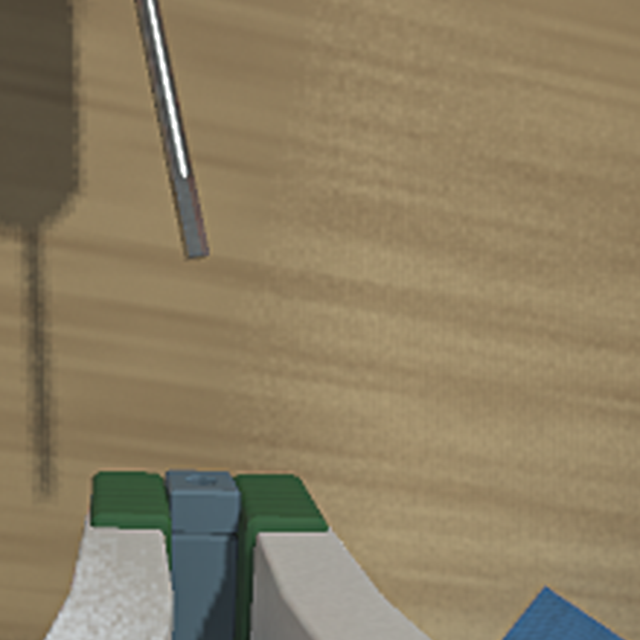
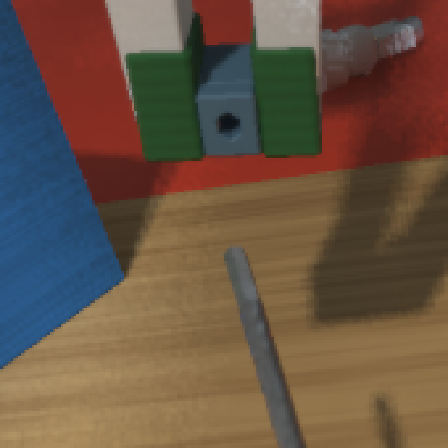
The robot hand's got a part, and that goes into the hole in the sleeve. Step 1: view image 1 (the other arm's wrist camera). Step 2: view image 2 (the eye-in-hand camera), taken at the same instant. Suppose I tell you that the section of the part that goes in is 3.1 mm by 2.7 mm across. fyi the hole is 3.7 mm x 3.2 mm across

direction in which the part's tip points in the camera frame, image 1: [0.17, 0.97, -0.15]
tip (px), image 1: [197, 258]
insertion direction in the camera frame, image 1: [-0.02, 0.99, 0.13]
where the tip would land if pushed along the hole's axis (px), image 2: [239, 172]
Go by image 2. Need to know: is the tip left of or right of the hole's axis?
right
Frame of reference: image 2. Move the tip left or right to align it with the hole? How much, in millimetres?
1.8 mm left
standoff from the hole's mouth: 25.8 mm
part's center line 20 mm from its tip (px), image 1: [167, 103]
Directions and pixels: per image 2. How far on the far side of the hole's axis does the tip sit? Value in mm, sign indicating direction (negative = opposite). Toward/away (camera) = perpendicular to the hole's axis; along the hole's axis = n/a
+6.3
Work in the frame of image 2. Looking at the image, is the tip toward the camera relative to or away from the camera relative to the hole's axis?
away
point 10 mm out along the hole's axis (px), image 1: [204, 397]
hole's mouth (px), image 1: [201, 480]
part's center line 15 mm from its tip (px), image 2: [260, 339]
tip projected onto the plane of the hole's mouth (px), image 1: [191, 464]
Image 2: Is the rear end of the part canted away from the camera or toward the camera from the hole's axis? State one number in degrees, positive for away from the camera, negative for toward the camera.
+14
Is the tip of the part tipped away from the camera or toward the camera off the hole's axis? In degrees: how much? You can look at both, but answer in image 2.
14° toward
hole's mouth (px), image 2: [229, 127]
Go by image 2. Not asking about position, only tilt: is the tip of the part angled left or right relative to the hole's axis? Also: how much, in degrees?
14° left
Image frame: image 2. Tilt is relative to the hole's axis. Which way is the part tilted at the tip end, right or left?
Left
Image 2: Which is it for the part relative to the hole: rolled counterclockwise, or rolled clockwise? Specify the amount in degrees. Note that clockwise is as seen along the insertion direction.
Unclear from this view: somewhere between 3° clockwise and 25° counterclockwise. A closer look or another angle would help.
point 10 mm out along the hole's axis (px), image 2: [227, 154]
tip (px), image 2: [234, 253]
